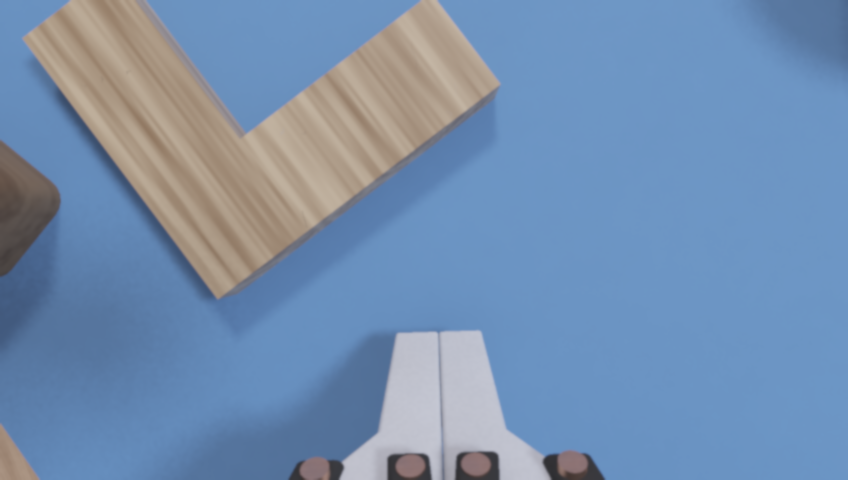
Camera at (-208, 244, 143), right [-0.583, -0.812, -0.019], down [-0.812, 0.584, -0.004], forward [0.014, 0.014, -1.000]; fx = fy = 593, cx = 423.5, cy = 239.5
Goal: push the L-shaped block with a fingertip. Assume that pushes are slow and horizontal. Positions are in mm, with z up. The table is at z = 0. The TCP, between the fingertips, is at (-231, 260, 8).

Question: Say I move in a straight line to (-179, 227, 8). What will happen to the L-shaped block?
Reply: It slides, and turns counterclockwise by about 25° (seen from above).

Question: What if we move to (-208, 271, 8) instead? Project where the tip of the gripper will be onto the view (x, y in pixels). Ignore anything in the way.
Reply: (339, 309)
